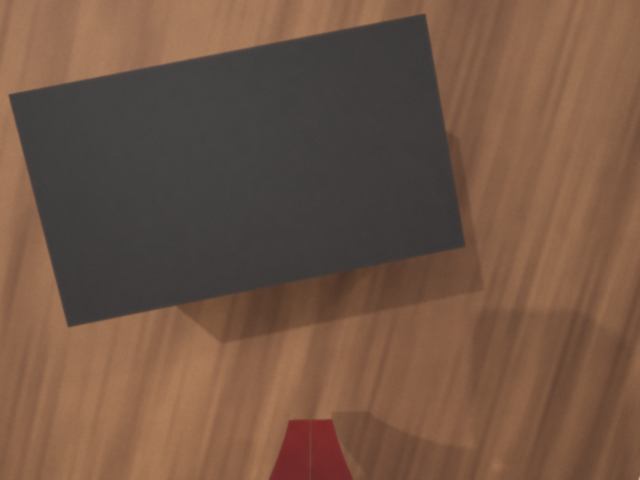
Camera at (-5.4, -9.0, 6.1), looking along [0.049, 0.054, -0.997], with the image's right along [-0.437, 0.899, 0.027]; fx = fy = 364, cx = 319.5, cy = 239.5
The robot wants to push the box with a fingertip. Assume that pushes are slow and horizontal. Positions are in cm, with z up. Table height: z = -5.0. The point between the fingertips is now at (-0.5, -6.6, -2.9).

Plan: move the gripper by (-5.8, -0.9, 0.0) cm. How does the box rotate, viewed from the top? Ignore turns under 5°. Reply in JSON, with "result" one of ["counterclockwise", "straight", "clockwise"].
{"result": "counterclockwise"}

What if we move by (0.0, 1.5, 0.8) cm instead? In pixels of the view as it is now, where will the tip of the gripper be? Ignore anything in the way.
(368, 476)

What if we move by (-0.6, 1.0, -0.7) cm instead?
(352, 412)

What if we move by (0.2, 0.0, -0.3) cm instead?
(308, 430)
